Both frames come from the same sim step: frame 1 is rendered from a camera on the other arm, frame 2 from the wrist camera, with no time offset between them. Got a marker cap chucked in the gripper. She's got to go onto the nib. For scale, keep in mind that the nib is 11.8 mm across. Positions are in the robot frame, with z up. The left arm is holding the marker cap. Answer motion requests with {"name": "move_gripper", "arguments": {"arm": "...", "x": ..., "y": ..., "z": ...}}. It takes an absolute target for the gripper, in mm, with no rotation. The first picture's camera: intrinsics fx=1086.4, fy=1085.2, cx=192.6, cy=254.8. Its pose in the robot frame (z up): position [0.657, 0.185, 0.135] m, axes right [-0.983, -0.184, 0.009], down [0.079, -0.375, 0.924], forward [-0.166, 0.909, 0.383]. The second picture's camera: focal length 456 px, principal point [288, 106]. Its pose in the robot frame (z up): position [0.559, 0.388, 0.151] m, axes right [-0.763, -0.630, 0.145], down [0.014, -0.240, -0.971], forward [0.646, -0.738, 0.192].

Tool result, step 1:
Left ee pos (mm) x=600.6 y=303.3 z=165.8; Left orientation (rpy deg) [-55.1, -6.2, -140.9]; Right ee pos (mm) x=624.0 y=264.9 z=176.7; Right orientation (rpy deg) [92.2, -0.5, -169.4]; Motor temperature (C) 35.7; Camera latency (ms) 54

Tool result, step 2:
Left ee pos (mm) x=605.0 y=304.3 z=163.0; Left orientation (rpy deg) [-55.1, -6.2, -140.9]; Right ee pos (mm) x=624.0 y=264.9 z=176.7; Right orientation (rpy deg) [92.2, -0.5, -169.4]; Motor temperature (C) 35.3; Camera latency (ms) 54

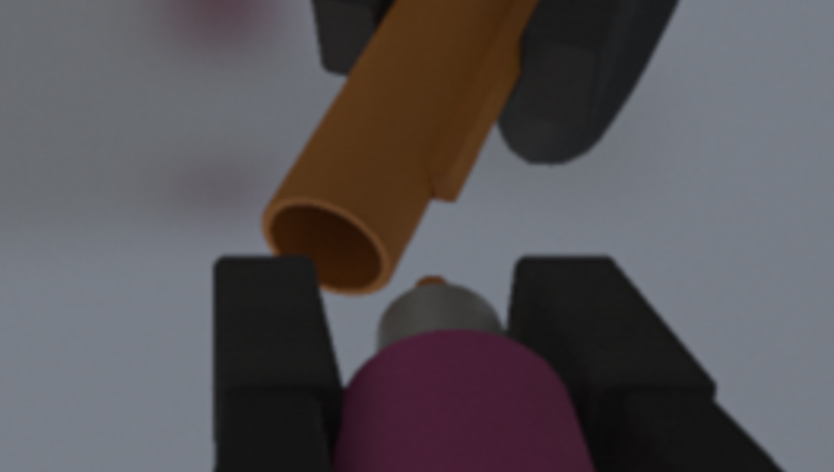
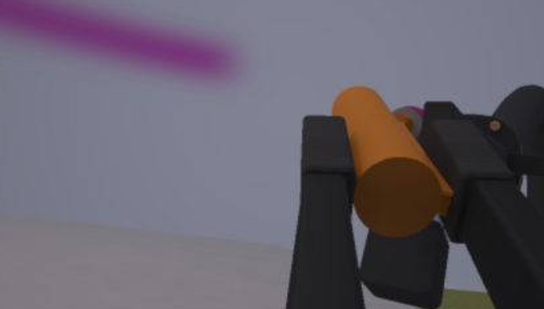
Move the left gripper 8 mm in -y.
{"name": "move_gripper", "arguments": {"arm": "left", "x": 605.0, "y": 296.3, "z": 163.0}}
